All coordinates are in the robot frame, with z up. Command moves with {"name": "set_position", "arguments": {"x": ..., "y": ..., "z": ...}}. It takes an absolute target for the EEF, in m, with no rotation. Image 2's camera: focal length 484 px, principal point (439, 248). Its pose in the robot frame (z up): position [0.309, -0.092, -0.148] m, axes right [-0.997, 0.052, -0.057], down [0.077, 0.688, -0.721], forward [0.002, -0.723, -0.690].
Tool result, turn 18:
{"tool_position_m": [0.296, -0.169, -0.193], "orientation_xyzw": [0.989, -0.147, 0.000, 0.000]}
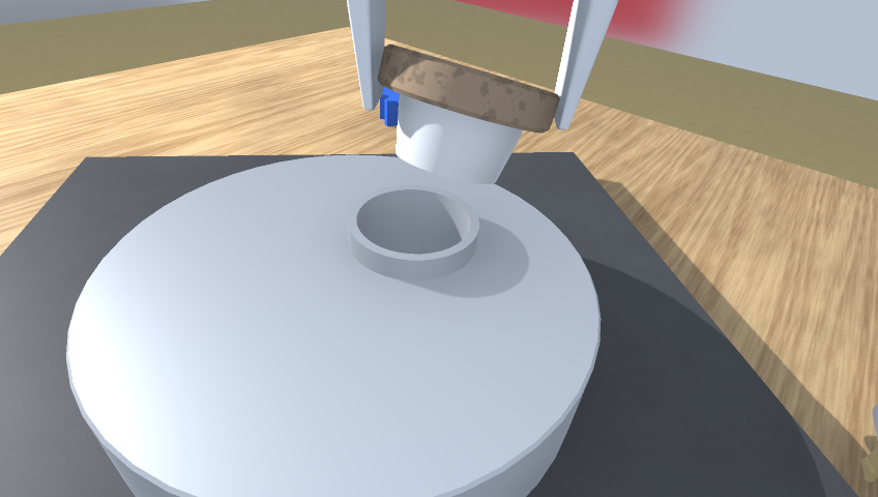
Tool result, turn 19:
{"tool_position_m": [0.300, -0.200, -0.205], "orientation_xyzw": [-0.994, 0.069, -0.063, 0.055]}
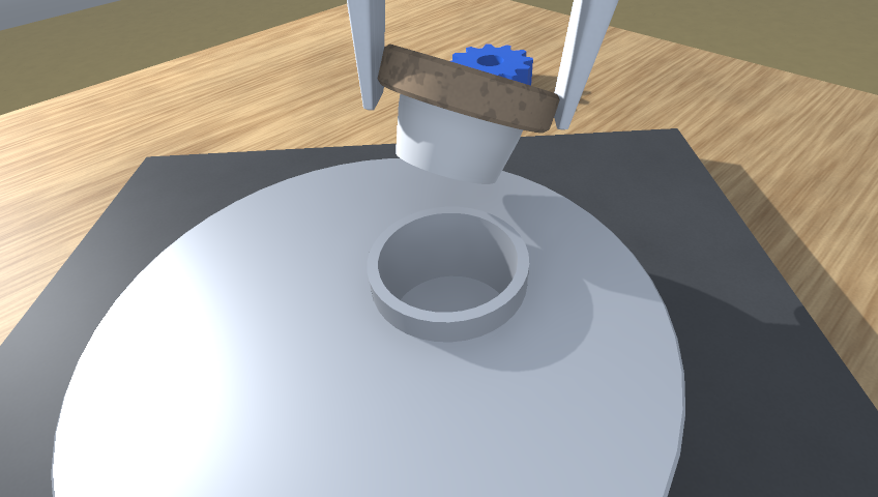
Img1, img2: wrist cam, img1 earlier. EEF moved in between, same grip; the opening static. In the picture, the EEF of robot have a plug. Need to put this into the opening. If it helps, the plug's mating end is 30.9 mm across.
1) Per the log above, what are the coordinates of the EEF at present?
[0.300, -0.200, -0.205]
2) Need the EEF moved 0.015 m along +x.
{"name": "set_position", "arguments": {"x": 0.315, "y": -0.200, "z": -0.205}}
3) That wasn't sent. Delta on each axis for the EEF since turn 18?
[0.004, -0.031, -0.012]
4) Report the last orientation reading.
[-0.994, 0.069, -0.063, 0.055]
